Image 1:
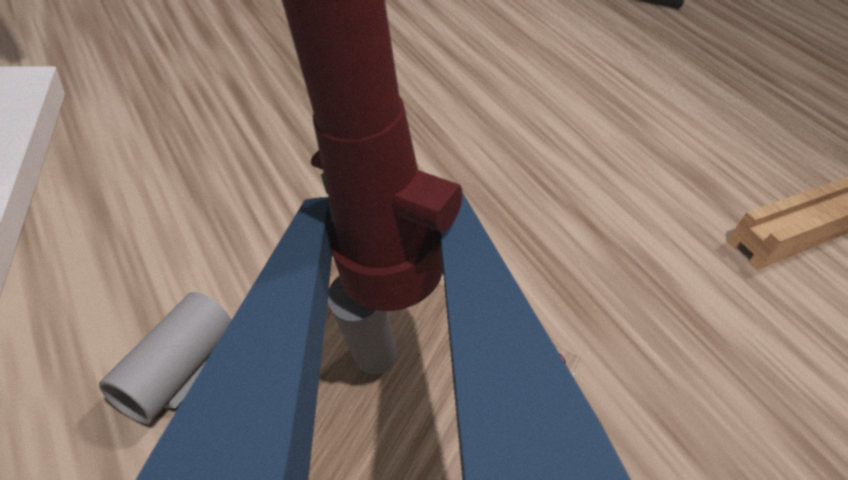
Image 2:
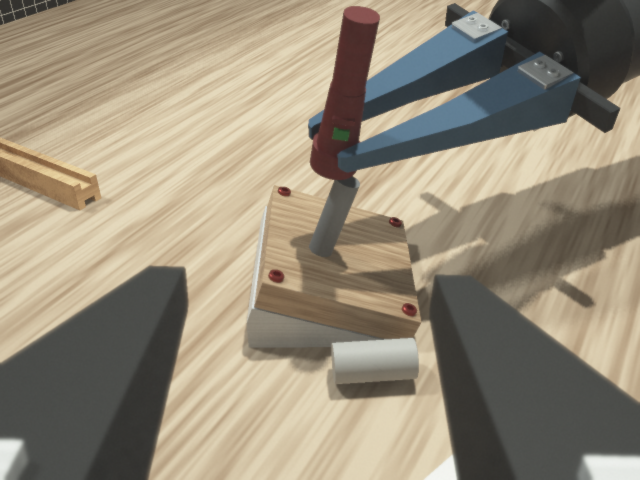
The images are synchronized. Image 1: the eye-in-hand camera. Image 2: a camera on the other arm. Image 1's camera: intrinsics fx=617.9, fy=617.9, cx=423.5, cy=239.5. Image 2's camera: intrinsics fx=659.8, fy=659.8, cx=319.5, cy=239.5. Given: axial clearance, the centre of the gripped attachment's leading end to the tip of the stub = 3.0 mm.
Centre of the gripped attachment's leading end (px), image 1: (392, 269)
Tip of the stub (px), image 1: (354, 294)
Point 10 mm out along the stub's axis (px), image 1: (347, 274)
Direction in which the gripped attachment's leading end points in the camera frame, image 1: [0.10, 0.66, 0.74]
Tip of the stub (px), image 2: (348, 180)
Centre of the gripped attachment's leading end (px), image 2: (333, 164)
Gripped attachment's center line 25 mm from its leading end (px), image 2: (342, 117)
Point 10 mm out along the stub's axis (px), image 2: (355, 161)
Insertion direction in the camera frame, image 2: [-0.31, 0.78, 0.55]
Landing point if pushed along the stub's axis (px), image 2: (331, 170)
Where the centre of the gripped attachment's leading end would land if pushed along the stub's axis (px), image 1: (393, 275)
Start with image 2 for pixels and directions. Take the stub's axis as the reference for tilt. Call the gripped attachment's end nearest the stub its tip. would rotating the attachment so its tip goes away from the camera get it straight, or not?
no
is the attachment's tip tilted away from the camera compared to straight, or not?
yes
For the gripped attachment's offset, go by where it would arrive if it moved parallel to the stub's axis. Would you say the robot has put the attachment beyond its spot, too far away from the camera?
Yes
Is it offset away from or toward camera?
Away
